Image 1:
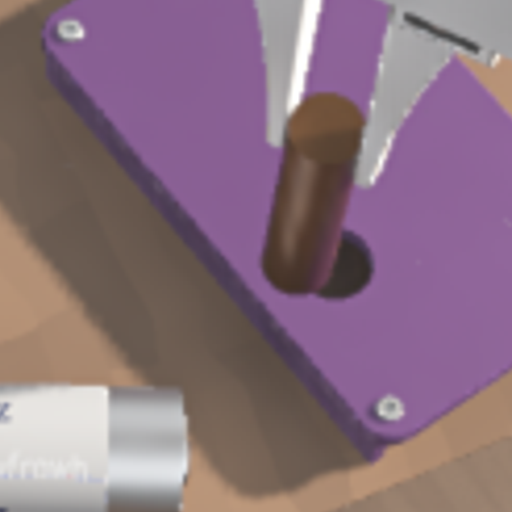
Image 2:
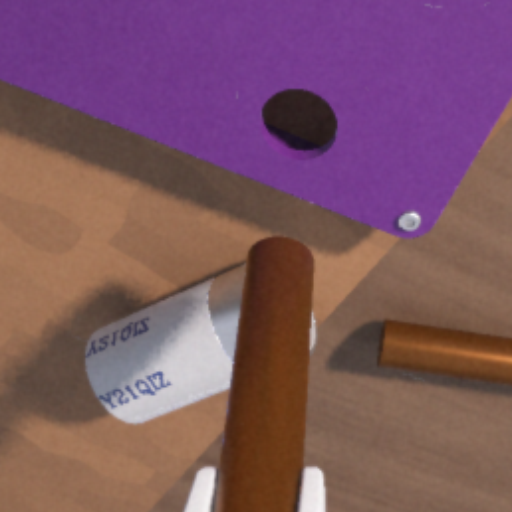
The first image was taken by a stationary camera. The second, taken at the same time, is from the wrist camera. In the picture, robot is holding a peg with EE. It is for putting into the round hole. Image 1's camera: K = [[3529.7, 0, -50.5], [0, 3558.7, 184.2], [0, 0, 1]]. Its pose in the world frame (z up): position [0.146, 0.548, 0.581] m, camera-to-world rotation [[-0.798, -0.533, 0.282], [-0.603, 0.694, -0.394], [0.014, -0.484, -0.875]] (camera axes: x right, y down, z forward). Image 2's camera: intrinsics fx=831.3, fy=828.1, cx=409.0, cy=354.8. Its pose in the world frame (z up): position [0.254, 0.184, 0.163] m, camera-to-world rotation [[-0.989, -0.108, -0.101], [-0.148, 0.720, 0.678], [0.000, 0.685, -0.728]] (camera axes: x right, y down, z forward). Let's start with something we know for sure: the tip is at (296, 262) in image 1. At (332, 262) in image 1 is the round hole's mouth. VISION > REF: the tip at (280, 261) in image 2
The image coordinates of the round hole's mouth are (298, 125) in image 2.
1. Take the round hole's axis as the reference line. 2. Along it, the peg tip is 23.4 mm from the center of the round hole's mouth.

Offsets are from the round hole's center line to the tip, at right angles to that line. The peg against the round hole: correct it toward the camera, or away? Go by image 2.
toward the camera
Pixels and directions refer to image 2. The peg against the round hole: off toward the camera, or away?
away
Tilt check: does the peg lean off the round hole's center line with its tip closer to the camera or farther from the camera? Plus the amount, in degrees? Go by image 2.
closer, 6°
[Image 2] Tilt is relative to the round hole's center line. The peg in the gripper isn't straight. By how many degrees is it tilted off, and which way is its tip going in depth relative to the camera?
6°, tip toward the camera
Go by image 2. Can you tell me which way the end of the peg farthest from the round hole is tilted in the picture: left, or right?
Right
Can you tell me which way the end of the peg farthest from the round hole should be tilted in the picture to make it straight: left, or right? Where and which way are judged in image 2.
Left
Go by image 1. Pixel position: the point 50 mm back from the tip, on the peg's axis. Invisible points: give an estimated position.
(322, 149)
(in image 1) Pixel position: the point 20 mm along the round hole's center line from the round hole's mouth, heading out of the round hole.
(345, 209)
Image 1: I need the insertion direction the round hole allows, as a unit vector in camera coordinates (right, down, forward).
[-0.01, 0.48, 0.87]
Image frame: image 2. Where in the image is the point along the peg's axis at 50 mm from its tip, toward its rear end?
(259, 495)
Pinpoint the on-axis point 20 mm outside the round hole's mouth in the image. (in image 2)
(287, 180)
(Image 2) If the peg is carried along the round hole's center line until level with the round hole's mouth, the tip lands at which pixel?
(293, 193)
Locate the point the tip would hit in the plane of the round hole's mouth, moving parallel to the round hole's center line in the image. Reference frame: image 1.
(283, 323)
